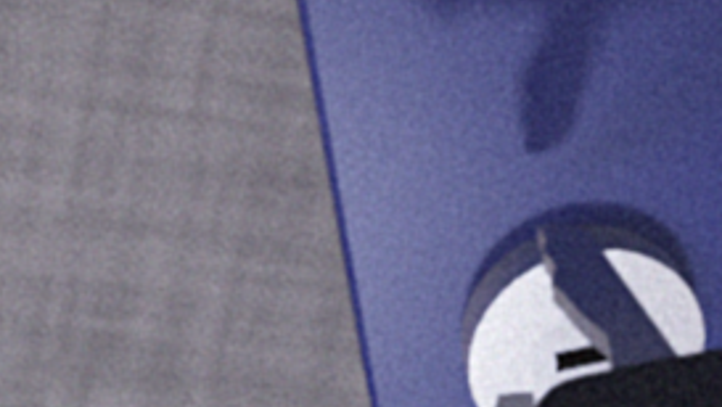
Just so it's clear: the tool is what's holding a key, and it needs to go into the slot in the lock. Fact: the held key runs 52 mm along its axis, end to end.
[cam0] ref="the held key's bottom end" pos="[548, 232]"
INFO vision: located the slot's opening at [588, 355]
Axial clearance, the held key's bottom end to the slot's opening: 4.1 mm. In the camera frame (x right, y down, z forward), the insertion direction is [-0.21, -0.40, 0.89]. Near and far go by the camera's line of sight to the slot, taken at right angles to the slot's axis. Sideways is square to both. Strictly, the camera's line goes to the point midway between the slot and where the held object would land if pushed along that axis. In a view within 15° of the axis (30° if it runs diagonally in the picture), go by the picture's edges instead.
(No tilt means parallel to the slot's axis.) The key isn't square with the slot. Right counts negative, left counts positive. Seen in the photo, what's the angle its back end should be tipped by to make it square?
5.2°
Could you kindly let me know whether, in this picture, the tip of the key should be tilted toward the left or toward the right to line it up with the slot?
The tip should be tilted toward the right.
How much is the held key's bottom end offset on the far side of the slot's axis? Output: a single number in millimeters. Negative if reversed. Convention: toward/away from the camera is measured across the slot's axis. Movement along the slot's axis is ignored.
-19.5
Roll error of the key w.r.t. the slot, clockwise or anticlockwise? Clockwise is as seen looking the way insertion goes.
clockwise
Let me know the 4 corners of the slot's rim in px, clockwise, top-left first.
[553, 351], [620, 337], [622, 358], [556, 373]
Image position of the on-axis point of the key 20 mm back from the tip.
[613, 330]
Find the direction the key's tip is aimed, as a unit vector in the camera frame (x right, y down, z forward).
[-0.30, -0.37, 0.88]
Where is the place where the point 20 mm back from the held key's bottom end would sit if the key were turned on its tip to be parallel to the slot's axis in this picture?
[595, 337]
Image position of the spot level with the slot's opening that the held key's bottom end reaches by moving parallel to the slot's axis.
[539, 213]
